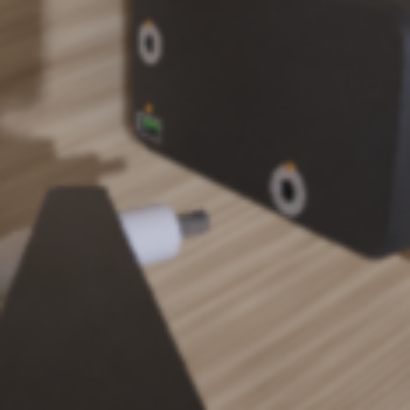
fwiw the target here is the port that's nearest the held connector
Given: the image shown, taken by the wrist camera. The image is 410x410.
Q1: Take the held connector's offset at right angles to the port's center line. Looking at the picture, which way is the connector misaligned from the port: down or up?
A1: Down

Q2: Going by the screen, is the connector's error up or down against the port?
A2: The error is down on the screen.

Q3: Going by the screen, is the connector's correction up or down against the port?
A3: The correction is up on the screen.
